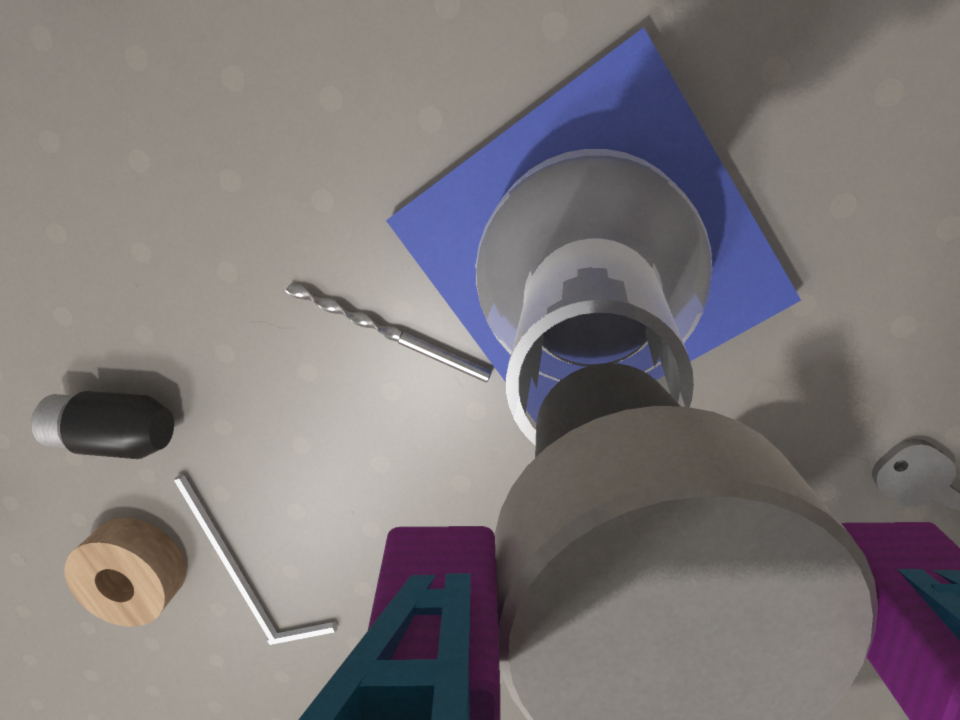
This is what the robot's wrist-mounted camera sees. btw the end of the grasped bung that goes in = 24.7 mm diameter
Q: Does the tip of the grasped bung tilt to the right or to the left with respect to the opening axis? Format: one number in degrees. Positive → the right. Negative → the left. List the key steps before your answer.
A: Tip at (604, 426)
30 mm back along its center line: (653, 556)
If it were straight, that would be at (614, 556)
The difference has a component of 39.0 px to the right
At about 9.38 px/mm, that's 39.0 / 9.38 = 4.2 mm
Its rear end leans asin(4.2 / 30) = 8° that way, so its tip points to the left
=> -8

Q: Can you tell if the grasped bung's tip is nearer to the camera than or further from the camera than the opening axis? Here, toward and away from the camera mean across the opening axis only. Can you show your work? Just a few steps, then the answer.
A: Tip at (604, 426), opening at (597, 388)
Gap along the axis ≈ 6.1 mm
Pushed straight in, it lands at (603, 408)
Its miss has a component of 20.4 px further from the camera
Scale that way ≈ 5.7 px/mm
Offset = 20.4 / 5.7 = 3.6 mm
=> Further

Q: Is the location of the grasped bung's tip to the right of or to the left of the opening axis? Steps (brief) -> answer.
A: Tip at (604, 426), opening at (597, 388)
Gap along the axis ≈ 6.1 mm
Pushed straight in, it lands at (603, 408)
Its miss has a component of 4.1 px to the right
Scale that way ≈ 6.41 px/mm
Offset = 4.1 / 6.41 = 0.6 mm
=> Right
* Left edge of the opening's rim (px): (518, 393)
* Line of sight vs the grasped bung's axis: 30 deg
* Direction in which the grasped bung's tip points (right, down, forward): [-0.01, -0.38, 0.93]
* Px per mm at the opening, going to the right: 6.4
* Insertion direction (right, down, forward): [0.13, -0.38, 0.91]
